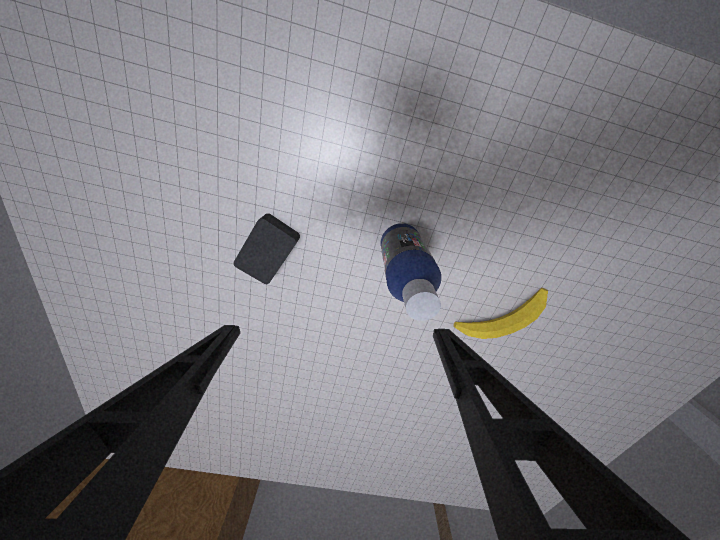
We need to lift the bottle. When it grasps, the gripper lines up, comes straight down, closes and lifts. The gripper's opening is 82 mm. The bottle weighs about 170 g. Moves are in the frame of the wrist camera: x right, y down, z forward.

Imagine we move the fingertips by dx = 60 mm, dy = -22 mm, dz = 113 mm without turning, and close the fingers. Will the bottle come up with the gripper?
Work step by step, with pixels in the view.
Open fingertips: (370, 274) and (465, 275)
Their height above the table: 117 mm
Way in: clear.
The fingers overlap it by 24 mm from their tips.
They only catch its edge, so the first finger pushes it aside.
Answer: No
